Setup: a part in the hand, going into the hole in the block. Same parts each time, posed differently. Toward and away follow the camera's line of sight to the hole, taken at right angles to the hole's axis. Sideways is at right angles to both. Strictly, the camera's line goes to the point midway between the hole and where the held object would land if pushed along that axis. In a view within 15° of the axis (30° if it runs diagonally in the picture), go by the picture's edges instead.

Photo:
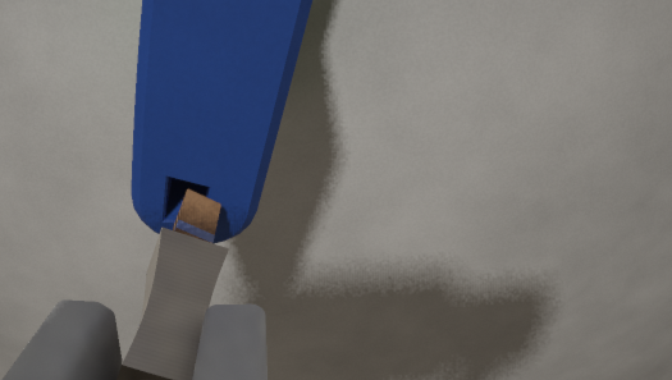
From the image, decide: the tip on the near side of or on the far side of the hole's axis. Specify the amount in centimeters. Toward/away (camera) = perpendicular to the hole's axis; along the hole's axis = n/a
far side, 0.02 cm

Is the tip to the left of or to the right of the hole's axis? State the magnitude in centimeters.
right, 0.19 cm

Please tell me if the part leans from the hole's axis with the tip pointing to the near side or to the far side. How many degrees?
near side, 3°
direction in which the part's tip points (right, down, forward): [0.10, -0.66, 0.75]

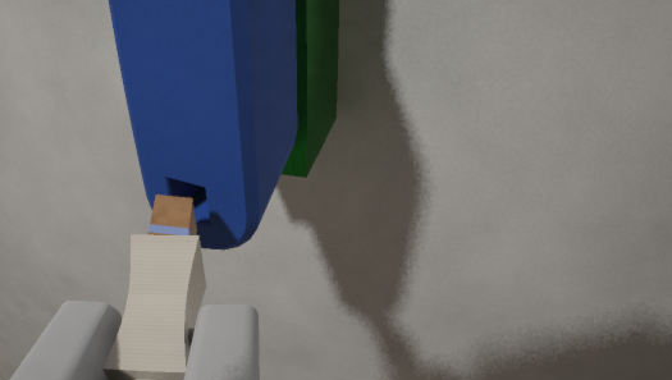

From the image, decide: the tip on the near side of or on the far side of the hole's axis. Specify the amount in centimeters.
near side, 0.11 cm

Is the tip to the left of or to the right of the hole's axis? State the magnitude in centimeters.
left, 0.08 cm
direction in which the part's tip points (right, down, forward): [-0.01, -0.64, 0.77]

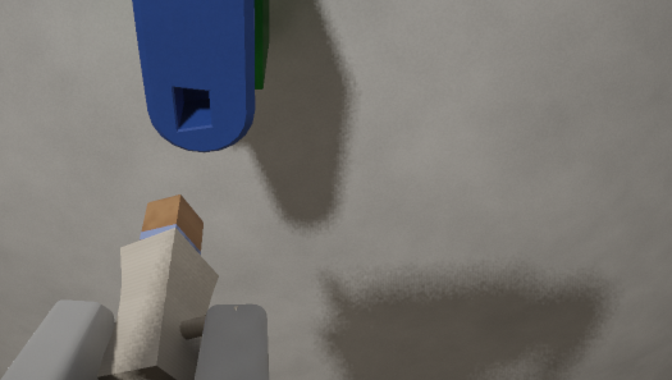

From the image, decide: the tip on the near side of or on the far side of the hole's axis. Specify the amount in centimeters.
far side, 0.46 cm

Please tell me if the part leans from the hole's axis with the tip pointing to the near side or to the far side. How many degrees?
0°
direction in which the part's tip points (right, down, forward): [-0.01, -0.64, 0.77]

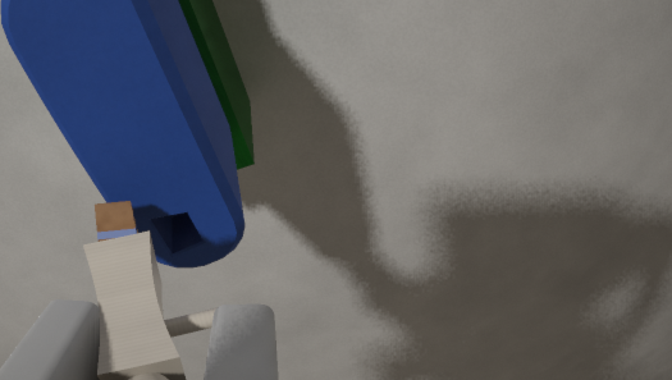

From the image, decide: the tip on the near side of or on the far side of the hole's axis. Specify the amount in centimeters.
near side, 0.57 cm

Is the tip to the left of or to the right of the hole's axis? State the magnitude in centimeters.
left, 1.00 cm
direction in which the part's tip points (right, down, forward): [-0.31, -0.60, 0.74]
